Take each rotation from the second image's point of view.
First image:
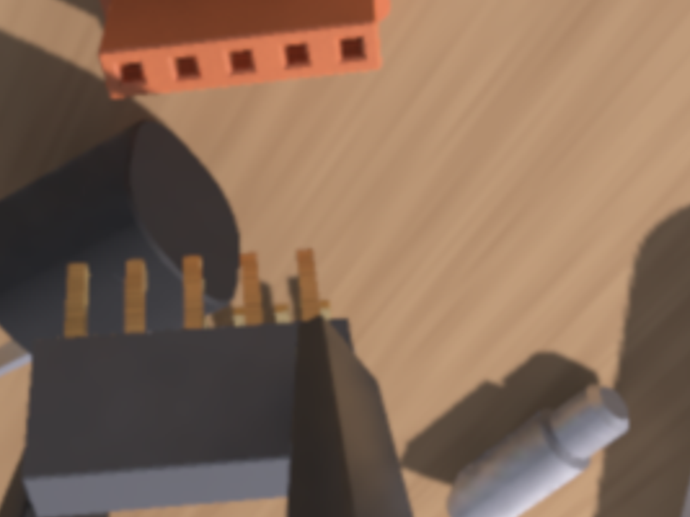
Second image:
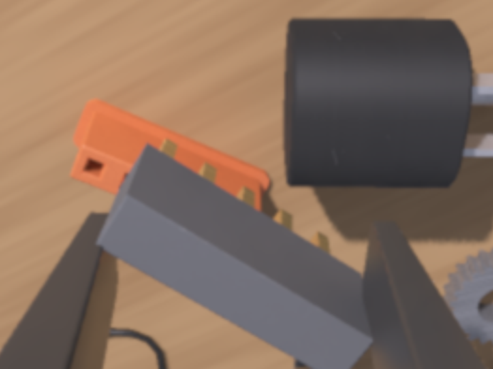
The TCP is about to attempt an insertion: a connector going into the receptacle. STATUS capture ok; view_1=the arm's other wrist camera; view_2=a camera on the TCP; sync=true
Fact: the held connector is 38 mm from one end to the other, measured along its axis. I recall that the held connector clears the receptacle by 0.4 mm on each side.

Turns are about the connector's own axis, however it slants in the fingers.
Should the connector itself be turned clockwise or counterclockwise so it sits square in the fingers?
counterclockwise

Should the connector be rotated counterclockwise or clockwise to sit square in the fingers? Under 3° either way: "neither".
counterclockwise

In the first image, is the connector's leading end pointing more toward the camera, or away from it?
away
